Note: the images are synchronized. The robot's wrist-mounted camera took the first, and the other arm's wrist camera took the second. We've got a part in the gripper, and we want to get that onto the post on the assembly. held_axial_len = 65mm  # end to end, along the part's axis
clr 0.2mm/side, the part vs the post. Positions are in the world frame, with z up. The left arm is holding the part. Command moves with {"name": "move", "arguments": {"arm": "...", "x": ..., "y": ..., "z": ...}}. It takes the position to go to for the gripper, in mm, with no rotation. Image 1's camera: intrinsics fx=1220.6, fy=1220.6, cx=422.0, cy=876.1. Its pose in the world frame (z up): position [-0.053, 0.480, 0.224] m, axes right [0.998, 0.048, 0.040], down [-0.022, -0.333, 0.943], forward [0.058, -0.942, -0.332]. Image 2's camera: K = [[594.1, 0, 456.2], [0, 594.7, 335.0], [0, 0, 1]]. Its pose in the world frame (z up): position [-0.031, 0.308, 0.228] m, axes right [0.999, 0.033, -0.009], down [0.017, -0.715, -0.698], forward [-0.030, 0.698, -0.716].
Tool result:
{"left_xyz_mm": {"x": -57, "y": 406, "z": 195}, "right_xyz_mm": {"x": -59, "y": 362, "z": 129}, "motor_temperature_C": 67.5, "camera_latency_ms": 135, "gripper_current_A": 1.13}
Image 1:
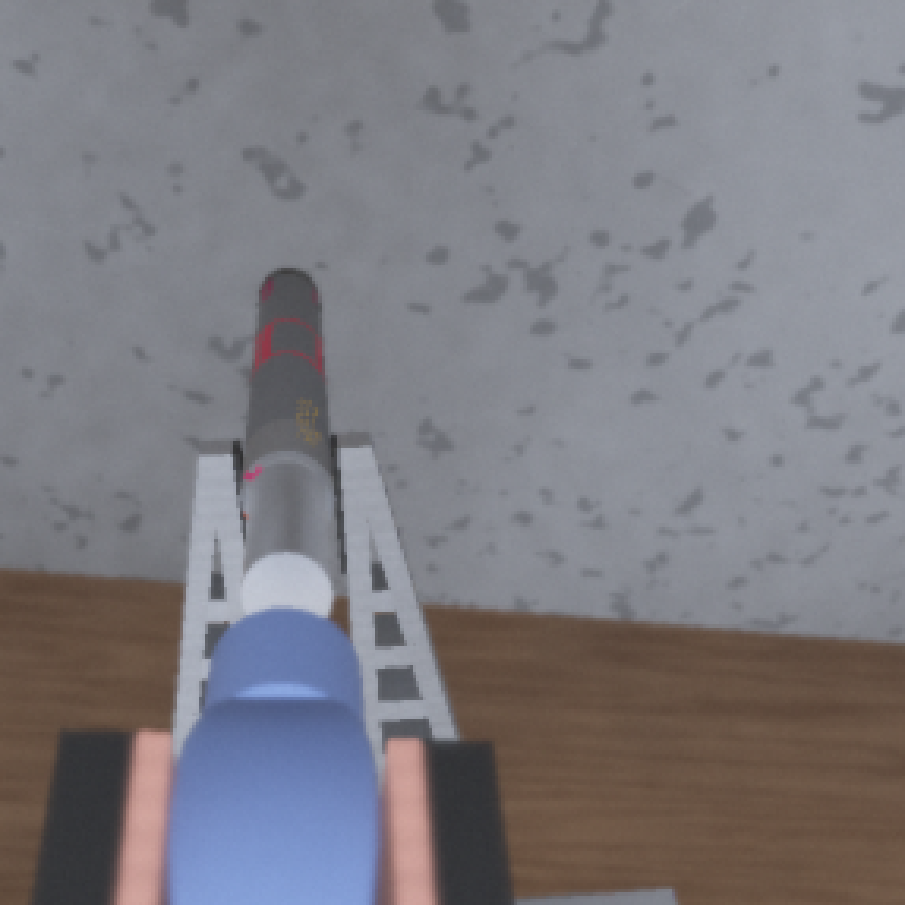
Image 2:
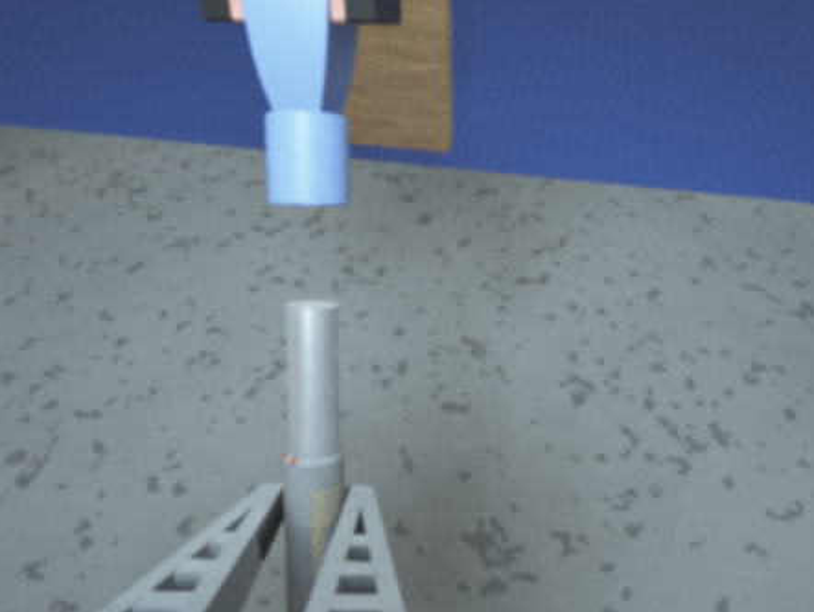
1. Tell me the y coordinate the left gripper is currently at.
406

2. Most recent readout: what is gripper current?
1.13 A
